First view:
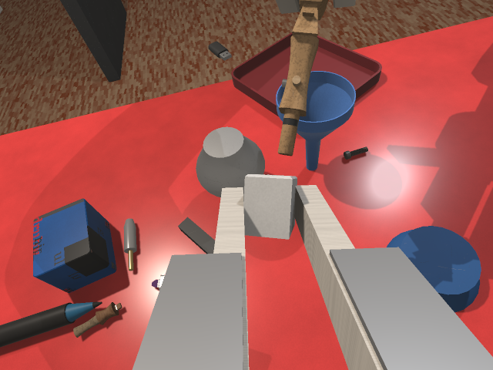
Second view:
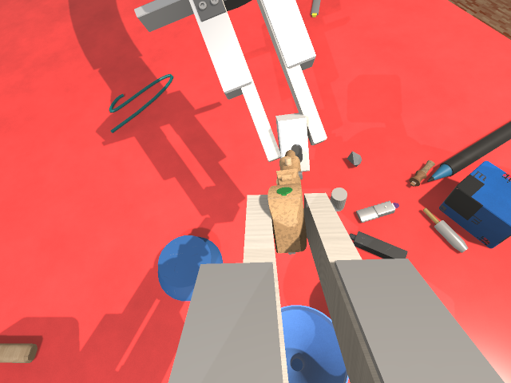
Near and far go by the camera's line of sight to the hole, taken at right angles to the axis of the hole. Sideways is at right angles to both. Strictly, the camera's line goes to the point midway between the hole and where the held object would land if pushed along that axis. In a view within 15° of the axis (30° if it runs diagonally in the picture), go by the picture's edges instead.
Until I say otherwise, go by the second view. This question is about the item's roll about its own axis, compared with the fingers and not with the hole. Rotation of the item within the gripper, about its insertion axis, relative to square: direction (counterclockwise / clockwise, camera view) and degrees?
counterclockwise, 7°

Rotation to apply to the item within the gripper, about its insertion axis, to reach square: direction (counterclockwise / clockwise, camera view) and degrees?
clockwise, 7°

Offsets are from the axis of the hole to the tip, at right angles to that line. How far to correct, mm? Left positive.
-4.5 mm

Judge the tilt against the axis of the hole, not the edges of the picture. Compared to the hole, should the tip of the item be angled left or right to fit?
Left.
